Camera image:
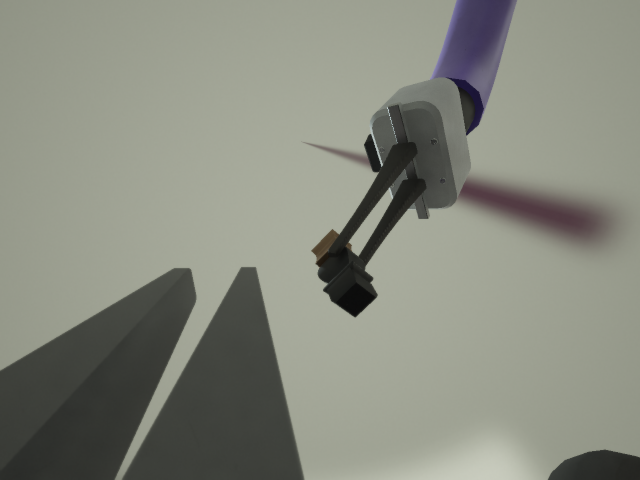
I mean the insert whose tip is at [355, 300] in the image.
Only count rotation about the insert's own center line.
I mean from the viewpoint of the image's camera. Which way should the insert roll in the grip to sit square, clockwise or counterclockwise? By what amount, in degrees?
24 degrees clockwise
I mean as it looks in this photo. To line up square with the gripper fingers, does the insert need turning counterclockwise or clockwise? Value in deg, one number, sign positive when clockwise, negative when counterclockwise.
24
